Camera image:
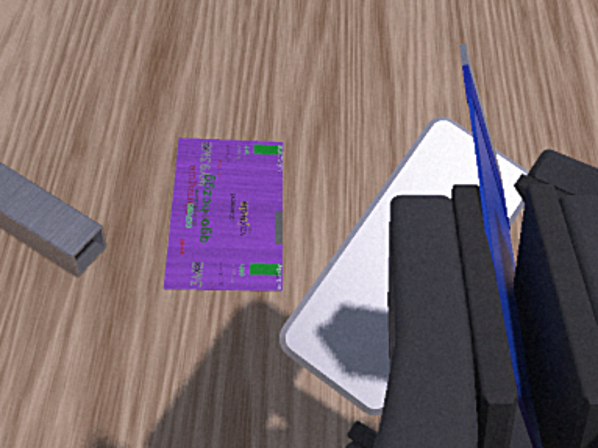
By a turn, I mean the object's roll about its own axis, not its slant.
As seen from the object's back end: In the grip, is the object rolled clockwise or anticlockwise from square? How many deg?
Anticlockwise, 17 degrees
